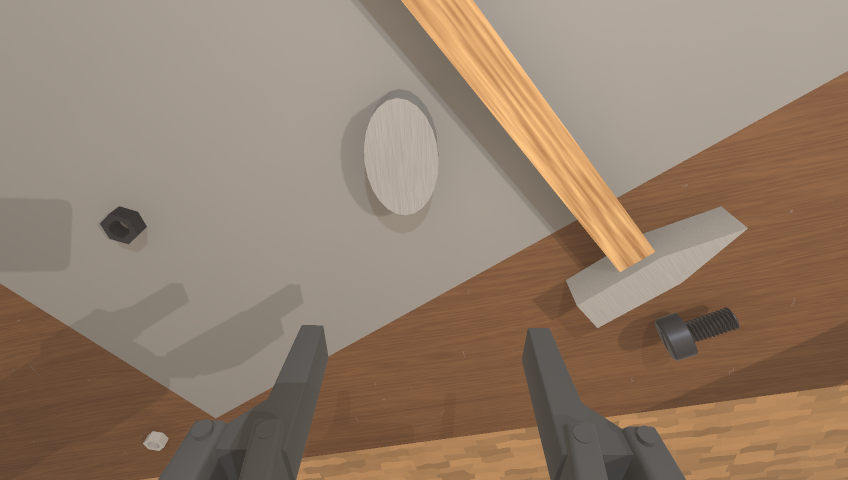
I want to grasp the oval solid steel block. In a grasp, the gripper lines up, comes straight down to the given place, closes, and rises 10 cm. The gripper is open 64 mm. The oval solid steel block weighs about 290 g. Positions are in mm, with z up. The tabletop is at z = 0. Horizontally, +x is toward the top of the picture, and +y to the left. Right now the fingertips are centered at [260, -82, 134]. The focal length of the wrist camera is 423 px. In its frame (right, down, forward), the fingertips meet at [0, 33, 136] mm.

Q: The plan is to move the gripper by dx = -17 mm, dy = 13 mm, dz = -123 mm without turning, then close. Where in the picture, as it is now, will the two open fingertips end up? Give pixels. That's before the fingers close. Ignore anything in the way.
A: [350, 207] and [458, 208]

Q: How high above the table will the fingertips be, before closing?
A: 11 mm

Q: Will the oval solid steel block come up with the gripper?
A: No
